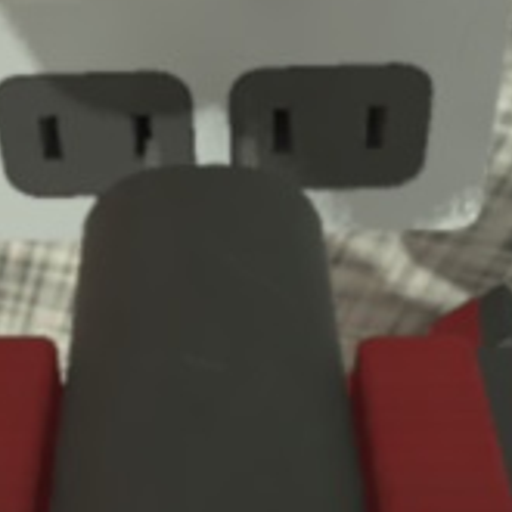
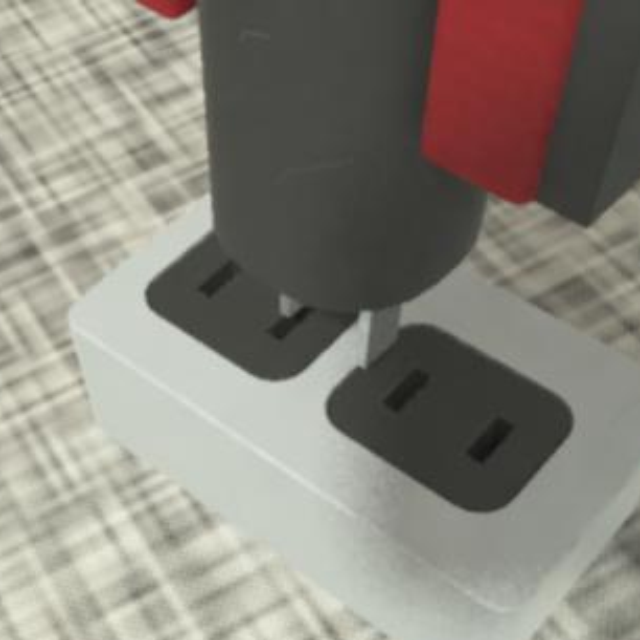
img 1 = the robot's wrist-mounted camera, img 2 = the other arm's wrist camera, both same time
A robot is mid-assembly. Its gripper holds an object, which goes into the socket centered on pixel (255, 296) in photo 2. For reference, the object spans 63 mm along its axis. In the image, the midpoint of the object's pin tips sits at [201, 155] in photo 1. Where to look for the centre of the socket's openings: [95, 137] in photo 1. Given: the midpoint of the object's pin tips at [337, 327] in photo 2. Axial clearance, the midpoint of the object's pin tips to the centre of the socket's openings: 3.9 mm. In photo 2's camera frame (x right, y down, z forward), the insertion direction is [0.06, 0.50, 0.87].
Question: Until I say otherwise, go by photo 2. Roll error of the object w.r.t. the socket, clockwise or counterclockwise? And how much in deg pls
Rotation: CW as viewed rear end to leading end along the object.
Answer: clockwise, 2.3°
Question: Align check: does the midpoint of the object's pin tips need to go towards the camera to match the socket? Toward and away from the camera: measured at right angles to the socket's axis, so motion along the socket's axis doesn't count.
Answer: no
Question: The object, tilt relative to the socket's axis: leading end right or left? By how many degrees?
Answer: left, 0.9°
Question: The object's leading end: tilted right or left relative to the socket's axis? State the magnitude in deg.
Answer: left, 0.9°
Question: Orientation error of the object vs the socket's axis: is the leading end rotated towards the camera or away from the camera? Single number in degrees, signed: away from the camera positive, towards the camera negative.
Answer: 0.3
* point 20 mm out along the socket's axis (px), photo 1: [81, 240]
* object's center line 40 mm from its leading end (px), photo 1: [205, 402]
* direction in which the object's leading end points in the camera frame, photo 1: [-0.01, -0.61, 0.79]
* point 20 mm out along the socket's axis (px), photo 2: [249, 174]
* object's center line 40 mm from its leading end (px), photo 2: [360, 29]
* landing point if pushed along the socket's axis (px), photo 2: [336, 348]
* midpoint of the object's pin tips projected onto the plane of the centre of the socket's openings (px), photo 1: [201, 137]
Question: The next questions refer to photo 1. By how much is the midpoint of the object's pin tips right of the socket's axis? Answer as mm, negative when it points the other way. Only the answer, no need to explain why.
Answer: 14
